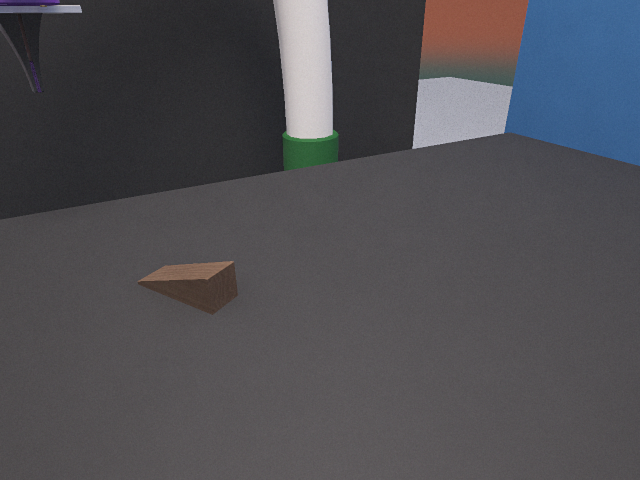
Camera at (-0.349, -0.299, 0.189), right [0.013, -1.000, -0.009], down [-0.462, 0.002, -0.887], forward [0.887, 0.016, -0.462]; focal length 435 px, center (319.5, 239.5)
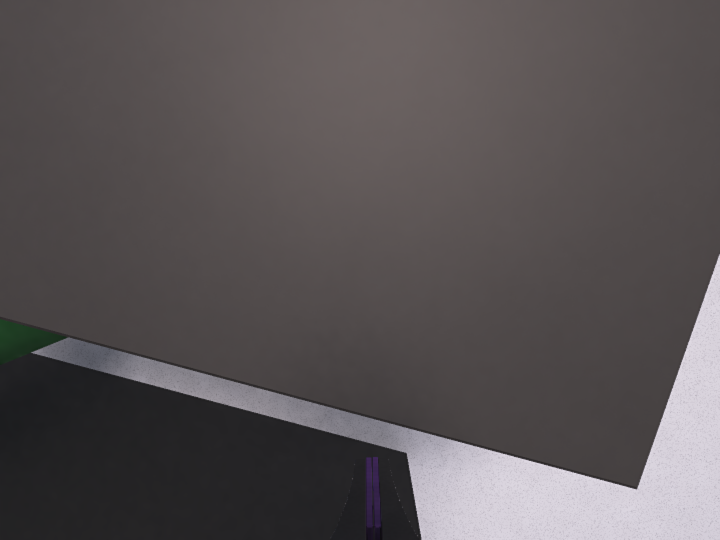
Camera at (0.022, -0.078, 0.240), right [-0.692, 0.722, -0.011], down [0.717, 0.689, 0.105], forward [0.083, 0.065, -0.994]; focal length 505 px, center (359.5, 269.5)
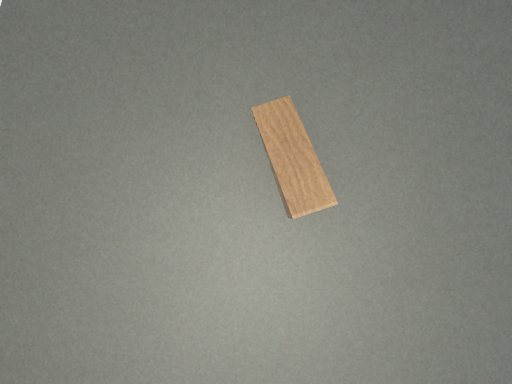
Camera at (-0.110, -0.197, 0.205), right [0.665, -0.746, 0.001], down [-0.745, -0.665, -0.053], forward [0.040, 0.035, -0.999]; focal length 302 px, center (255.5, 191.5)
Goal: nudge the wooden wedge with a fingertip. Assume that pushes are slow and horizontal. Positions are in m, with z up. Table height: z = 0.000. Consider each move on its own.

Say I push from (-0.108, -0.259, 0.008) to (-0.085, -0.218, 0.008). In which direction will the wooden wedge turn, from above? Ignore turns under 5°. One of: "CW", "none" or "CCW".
none

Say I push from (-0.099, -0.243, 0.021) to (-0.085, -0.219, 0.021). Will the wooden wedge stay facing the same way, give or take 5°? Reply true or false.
true
